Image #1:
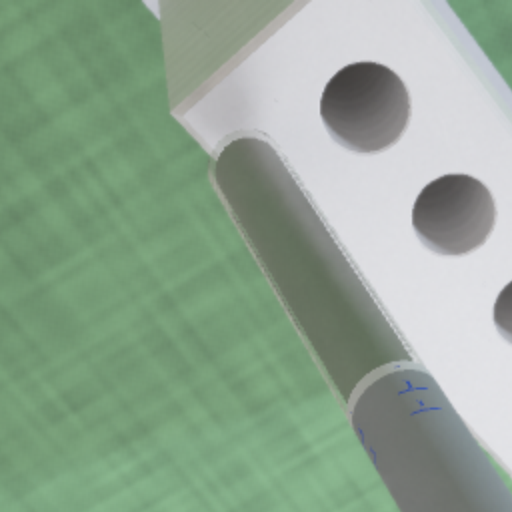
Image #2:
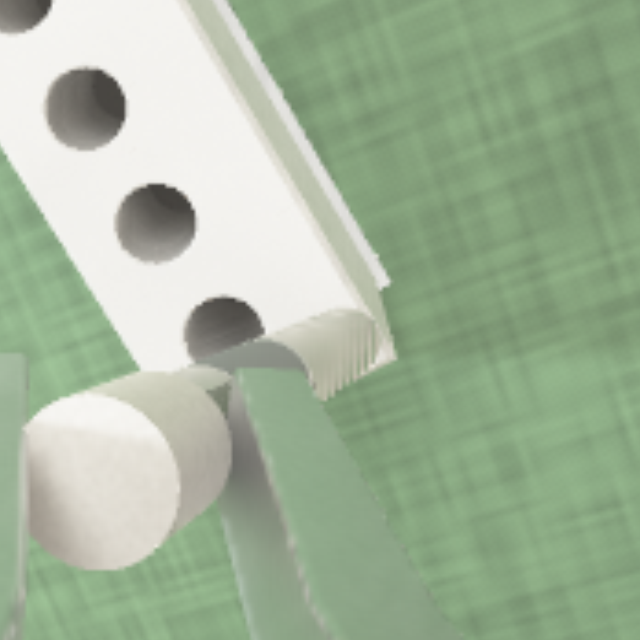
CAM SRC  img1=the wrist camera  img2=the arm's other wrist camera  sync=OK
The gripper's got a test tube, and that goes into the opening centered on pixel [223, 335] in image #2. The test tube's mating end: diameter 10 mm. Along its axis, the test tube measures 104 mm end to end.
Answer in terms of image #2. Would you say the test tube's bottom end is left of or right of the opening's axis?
right

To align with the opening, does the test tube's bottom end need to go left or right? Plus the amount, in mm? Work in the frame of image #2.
left, 17.1 mm

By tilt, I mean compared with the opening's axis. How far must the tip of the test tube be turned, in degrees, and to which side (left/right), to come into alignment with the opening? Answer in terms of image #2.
11 degrees, left

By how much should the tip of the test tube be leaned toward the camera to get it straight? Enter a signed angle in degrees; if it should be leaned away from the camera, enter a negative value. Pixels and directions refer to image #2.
10°

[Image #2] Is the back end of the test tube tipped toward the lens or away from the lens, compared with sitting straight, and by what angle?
Toward the lens, 10°

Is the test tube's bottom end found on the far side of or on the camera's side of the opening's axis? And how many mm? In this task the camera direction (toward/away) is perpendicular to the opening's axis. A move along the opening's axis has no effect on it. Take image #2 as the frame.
camera's side, 1.7 mm
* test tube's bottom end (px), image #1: (243, 162)
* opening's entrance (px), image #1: (365, 108)
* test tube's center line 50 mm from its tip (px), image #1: (387, 393)
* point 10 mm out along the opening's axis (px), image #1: (376, 135)
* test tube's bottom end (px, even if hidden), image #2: (344, 341)
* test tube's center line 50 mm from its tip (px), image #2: (267, 385)
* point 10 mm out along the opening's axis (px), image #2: (220, 354)
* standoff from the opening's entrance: 7.5 mm
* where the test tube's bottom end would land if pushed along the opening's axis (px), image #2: (342, 328)
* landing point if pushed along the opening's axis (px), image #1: (239, 141)
